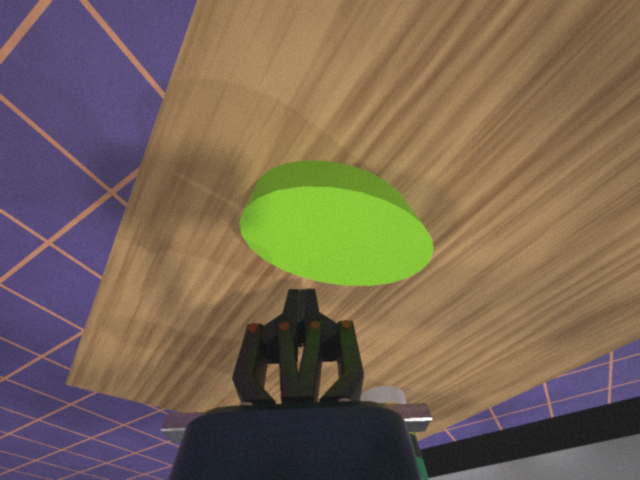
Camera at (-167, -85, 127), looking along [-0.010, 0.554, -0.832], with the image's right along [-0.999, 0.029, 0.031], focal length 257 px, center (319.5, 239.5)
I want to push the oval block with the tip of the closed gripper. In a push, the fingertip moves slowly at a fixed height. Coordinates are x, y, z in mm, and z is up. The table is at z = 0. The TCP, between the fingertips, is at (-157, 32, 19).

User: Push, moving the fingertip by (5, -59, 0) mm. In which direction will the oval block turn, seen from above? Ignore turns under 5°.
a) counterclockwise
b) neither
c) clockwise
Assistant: c
